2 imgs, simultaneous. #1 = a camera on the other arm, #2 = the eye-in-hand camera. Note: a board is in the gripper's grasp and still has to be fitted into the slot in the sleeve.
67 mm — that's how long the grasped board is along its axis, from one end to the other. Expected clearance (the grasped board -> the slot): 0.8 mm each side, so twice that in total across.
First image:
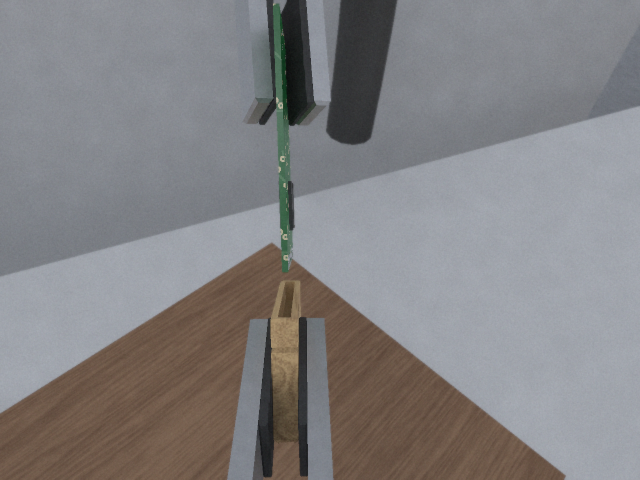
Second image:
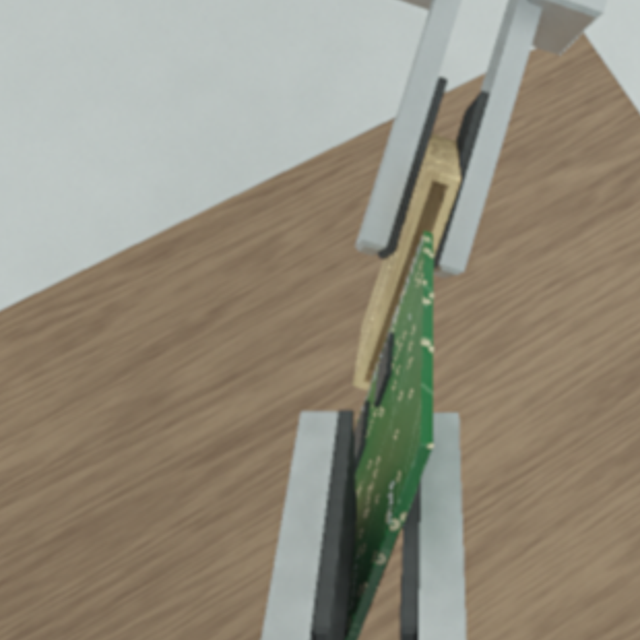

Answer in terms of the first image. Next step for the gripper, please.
Swing the board's rear end 3° nearer to the camera, pivoting on its tip. Move the board 5.7 mm nearer to the camera. Then push it straight in.

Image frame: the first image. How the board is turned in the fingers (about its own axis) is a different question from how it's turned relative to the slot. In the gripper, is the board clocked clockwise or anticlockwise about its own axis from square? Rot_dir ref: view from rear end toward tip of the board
Clockwise
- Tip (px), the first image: (288, 263)
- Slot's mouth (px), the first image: (287, 296)
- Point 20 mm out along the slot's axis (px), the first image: (286, 227)
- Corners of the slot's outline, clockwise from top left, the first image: (285, 281), (295, 281), (290, 317), (277, 317)
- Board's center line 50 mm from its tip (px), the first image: (282, 92)
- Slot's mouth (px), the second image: (404, 286)
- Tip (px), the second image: (393, 331)
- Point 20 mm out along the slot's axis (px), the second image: (402, 329)
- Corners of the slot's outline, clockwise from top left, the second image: (432, 179), (449, 185), (378, 386), (363, 381)
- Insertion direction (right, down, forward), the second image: [-0.02, -0.33, 0.95]
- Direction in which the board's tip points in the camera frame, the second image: [-0.02, -0.38, 0.93]
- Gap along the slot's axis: 8.8 mm
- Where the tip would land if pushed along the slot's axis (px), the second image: (394, 312)
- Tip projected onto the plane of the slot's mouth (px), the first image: (289, 292)

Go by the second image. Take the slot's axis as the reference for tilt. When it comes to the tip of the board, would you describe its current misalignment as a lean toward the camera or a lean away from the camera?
Toward

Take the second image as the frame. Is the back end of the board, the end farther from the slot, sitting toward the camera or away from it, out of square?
Away from it
